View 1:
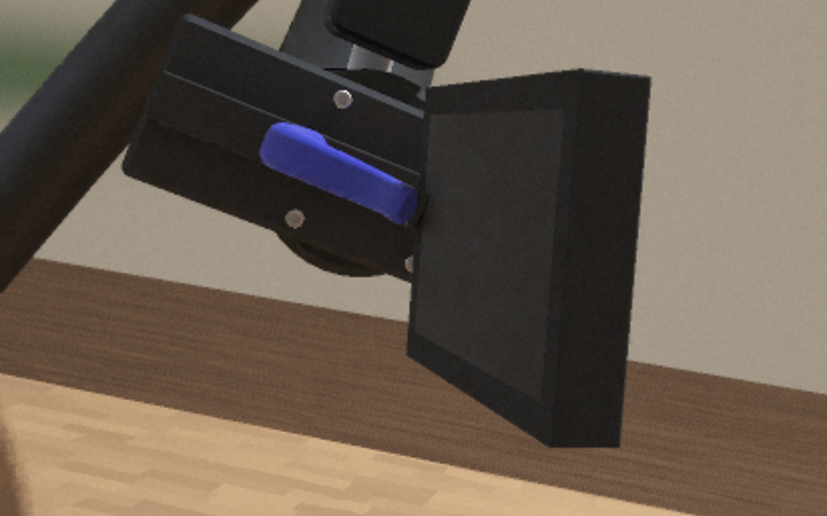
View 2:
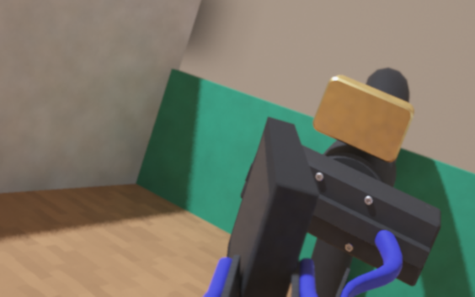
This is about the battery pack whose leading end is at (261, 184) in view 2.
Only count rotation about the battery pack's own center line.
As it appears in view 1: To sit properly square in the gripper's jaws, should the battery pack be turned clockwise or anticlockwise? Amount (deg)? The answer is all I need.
clockwise, 17 deg
